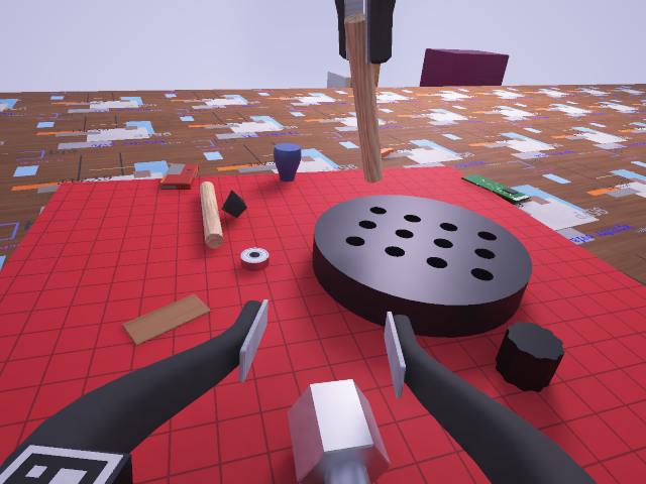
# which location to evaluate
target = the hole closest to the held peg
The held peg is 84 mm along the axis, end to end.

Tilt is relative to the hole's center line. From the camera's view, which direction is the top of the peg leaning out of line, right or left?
Left

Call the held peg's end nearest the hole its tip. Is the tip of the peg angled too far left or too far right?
Too far right

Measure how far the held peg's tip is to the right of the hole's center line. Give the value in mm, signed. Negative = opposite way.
-0.2

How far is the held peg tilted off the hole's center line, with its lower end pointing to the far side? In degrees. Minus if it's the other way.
+18

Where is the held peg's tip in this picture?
(373, 176)

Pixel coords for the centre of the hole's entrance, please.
(367, 224)

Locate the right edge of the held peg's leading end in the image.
(383, 176)

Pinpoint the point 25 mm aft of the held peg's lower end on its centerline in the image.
(369, 138)

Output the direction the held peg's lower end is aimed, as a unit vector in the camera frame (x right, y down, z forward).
[0.18, 0.69, 0.70]

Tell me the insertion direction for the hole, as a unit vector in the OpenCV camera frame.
[-0.06, 0.87, 0.49]

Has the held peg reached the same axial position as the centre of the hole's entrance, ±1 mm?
No

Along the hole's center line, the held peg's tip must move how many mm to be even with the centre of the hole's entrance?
30.9 mm

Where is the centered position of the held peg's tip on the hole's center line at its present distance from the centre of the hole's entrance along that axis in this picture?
(374, 176)

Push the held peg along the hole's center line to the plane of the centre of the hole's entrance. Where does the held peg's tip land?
(367, 224)

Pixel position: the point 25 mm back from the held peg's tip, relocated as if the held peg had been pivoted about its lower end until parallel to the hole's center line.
(379, 133)
